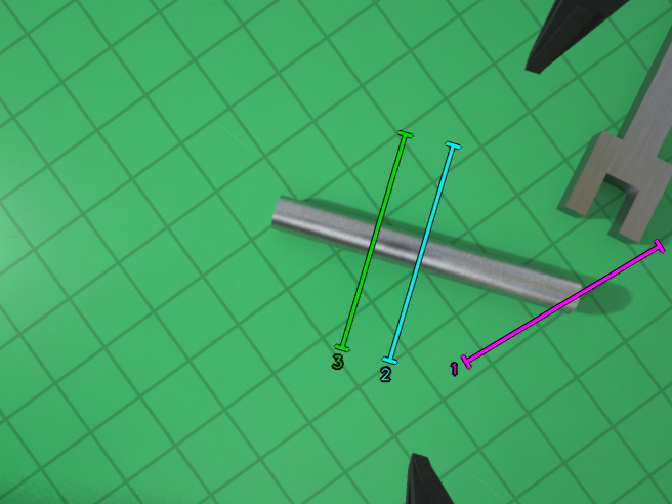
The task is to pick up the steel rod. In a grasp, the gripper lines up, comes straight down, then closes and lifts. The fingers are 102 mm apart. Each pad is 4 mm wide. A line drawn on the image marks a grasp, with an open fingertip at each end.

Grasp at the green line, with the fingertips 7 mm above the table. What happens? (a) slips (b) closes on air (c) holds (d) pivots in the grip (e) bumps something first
c
